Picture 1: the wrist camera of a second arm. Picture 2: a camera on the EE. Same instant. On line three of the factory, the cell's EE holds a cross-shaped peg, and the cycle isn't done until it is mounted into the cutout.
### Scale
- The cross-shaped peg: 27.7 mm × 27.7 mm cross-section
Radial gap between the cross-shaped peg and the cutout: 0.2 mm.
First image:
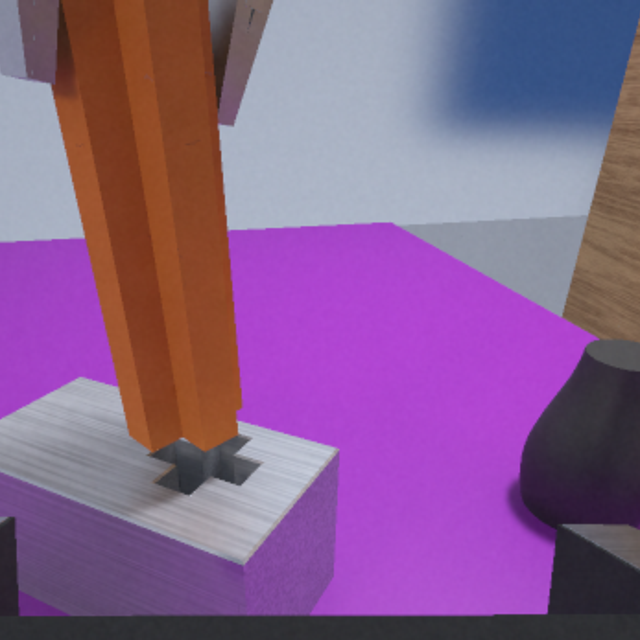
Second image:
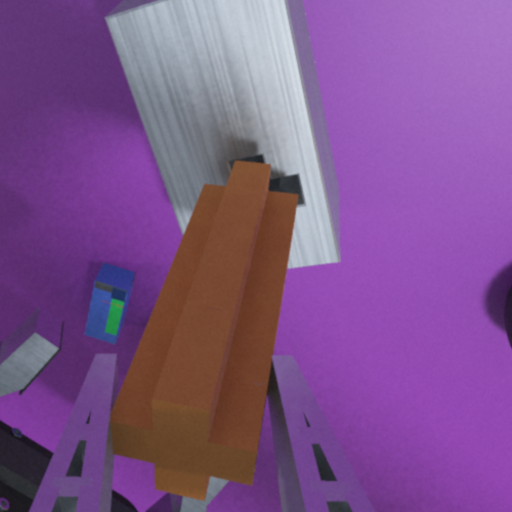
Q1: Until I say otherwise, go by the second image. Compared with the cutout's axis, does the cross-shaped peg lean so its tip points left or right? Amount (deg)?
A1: right, 2 degrees
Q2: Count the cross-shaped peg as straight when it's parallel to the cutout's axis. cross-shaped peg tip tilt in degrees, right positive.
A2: 2
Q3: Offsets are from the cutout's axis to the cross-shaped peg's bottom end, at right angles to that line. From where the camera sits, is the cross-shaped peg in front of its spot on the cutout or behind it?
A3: in front
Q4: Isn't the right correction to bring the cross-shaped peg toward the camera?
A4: No
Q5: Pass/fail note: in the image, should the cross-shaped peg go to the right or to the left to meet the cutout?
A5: To the right
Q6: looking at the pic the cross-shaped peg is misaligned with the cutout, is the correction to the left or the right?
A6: to the right
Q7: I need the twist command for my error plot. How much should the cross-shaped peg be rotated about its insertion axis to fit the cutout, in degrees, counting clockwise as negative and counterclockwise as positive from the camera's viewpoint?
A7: 18°
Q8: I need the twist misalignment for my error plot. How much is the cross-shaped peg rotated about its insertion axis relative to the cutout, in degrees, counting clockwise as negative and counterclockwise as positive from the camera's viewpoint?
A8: -18°
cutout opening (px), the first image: (204,458)
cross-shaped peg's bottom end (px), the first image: (188,421)
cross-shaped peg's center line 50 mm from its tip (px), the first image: (157,216)
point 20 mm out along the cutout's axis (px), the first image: (197,390)
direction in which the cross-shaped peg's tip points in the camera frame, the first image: [0.01, 0.82, 0.57]
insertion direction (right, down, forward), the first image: [-0.01, 0.84, 0.54]
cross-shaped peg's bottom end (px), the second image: (249,203)
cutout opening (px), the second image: (255,198)
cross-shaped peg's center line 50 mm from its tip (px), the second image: (219,312)
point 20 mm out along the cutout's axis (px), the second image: (249,232)
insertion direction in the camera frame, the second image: [0.24, -0.59, 0.78]
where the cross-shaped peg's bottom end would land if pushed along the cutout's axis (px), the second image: (252,187)
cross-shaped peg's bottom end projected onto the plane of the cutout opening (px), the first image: (192,454)
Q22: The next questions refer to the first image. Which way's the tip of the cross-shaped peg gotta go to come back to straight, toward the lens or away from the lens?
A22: Toward
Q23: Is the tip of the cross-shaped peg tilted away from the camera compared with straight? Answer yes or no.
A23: yes
